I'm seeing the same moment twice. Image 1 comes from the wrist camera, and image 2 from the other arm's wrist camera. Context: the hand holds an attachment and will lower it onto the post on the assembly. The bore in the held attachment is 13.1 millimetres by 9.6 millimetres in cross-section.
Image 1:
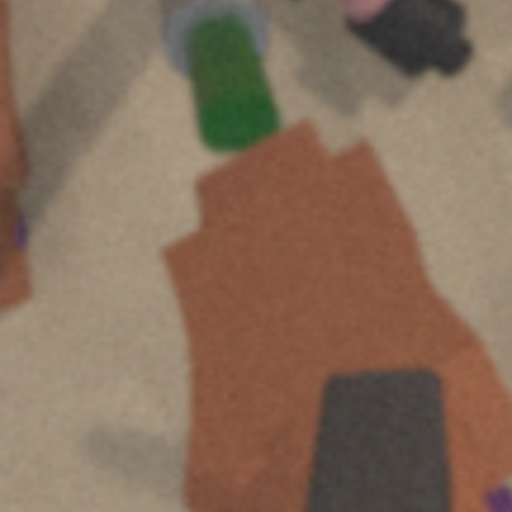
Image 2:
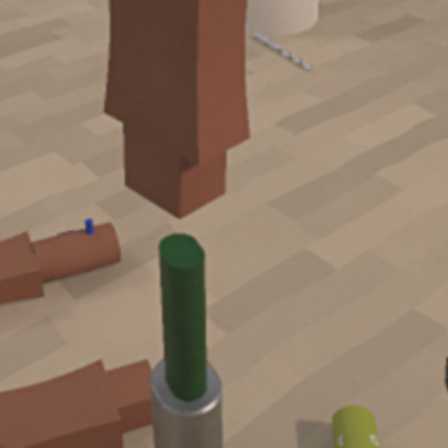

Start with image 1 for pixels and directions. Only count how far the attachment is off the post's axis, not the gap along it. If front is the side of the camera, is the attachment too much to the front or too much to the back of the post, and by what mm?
Too much to the back, 2.3 mm.
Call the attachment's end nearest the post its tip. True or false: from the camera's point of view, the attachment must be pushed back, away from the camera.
False
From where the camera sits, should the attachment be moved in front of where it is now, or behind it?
in front
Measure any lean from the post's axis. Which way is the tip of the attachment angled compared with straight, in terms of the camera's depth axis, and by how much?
Away from the camera, 2°
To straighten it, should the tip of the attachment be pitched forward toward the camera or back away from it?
The tip should be pitched forward toward the camera.
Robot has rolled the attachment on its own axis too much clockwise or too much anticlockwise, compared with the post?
anticlockwise
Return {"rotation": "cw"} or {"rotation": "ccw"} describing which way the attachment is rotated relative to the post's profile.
{"rotation": "ccw"}
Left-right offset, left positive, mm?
-2.1 mm
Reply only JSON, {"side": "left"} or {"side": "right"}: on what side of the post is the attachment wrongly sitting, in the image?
{"side": "right"}
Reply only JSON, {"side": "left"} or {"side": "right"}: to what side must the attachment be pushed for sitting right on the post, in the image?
{"side": "left"}
